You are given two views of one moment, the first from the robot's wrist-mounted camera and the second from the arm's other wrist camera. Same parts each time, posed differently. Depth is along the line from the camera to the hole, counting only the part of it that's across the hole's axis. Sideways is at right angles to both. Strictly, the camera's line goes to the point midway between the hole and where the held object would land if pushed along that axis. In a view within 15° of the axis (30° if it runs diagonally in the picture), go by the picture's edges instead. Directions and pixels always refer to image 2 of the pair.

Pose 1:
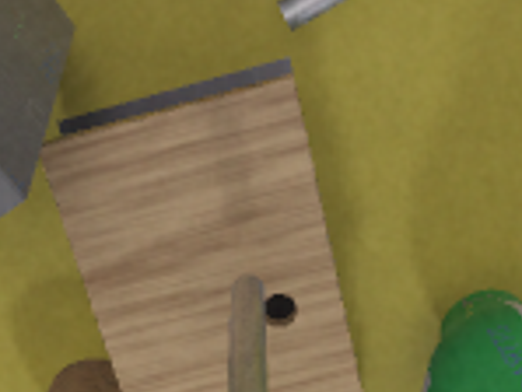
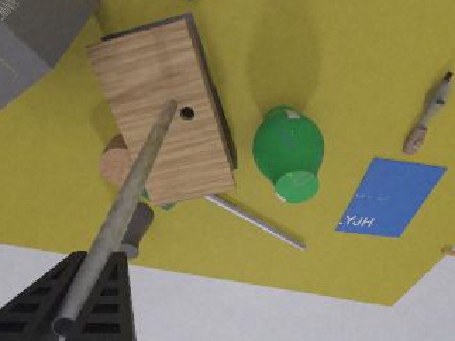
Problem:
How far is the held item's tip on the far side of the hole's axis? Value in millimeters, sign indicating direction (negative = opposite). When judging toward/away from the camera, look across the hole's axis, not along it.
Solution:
-4.5
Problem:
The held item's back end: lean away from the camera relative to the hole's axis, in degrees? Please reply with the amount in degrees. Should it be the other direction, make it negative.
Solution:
0
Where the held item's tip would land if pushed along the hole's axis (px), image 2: (173, 100)

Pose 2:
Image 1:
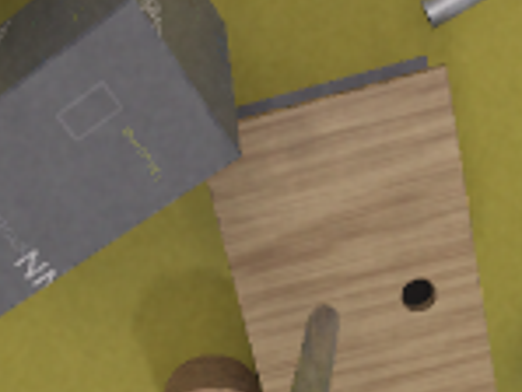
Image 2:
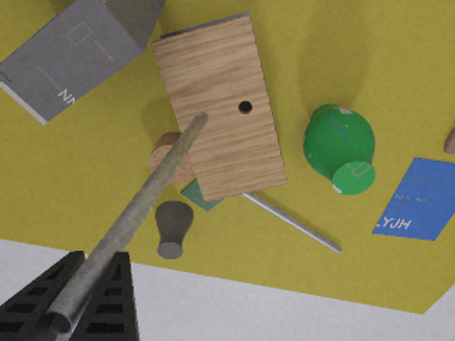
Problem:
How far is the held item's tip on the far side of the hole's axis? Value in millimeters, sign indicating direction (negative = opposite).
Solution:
4.0
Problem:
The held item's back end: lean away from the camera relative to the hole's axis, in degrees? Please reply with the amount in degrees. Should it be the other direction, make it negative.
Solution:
1
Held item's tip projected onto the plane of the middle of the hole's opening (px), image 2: (205, 108)

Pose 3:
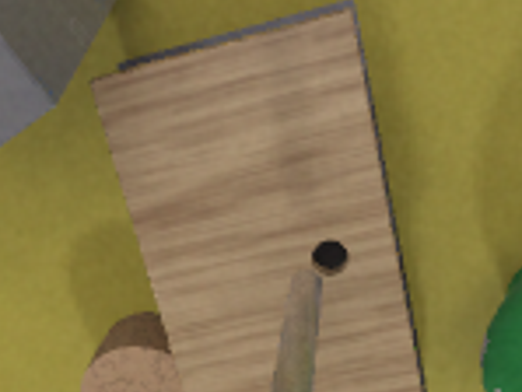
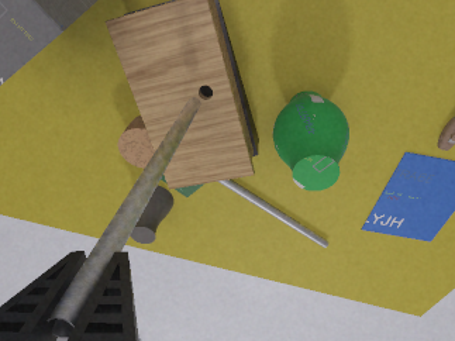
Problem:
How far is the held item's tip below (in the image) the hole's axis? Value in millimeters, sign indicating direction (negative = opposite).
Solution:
3.6
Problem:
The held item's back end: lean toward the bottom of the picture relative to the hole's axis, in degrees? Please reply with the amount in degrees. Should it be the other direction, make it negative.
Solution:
1
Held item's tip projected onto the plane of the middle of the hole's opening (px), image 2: (197, 98)
